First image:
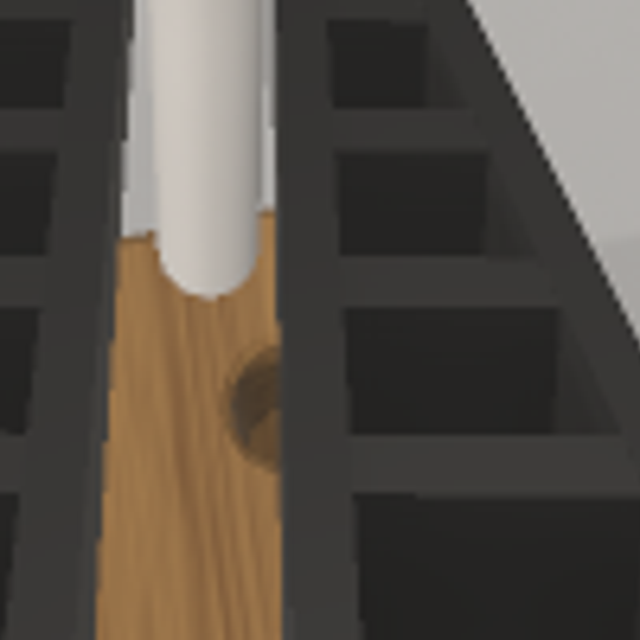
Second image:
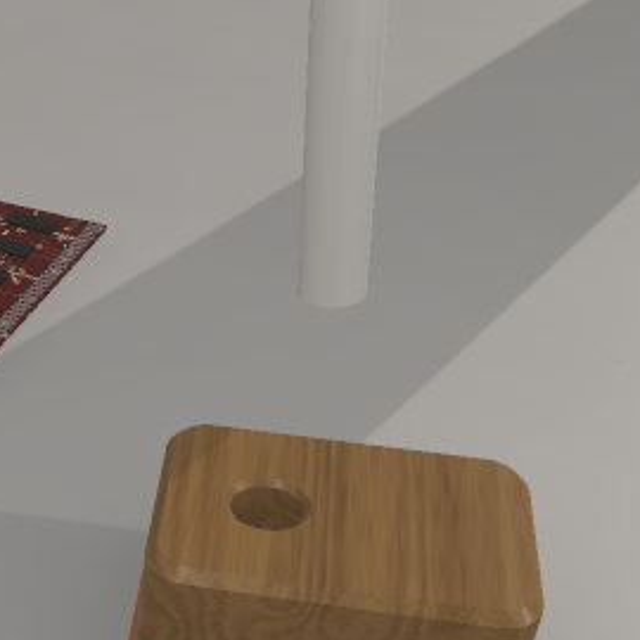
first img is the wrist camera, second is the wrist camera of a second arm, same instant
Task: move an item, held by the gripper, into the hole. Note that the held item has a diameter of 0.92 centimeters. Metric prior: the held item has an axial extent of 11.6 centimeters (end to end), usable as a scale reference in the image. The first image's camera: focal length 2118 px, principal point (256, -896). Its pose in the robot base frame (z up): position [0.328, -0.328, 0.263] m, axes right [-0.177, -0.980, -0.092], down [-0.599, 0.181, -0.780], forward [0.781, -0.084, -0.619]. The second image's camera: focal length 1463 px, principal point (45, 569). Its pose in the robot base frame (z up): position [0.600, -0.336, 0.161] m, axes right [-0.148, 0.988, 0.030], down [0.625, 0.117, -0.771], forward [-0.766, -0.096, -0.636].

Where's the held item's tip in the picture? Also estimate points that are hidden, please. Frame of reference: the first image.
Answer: (208, 242)
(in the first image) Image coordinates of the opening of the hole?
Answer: (286, 399)
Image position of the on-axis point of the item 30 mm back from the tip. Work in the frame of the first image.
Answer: (207, 79)
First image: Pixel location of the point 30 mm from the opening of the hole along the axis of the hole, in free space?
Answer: (260, 270)
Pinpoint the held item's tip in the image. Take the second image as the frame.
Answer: (332, 291)
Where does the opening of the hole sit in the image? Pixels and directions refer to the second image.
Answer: (268, 503)
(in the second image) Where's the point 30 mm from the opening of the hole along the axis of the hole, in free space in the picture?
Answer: (295, 332)
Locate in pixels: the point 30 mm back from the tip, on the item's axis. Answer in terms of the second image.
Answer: (344, 72)
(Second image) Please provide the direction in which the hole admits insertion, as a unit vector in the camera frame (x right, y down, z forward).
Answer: [-0.03, 0.77, 0.64]
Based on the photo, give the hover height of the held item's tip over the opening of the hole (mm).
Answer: 37.0 mm
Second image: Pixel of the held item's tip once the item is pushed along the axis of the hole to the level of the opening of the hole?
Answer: (294, 507)
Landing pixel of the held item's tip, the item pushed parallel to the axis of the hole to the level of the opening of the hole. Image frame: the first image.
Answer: (247, 405)
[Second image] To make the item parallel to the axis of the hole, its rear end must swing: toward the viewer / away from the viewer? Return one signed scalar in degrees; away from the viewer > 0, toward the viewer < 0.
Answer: -1
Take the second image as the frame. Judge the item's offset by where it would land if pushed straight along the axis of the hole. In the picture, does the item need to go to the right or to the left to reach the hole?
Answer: It needs to go to the left.
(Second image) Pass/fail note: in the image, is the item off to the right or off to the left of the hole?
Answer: Off to the right
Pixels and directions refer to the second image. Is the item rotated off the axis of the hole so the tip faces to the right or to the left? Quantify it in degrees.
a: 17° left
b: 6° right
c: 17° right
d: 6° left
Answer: b
